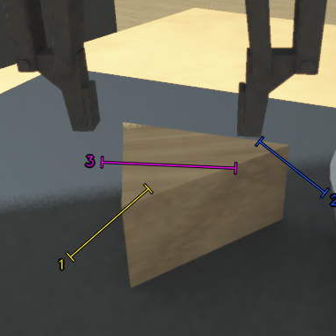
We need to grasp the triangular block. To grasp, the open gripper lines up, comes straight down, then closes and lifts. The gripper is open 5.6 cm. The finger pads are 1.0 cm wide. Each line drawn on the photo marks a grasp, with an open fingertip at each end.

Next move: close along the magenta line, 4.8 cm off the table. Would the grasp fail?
Yes.
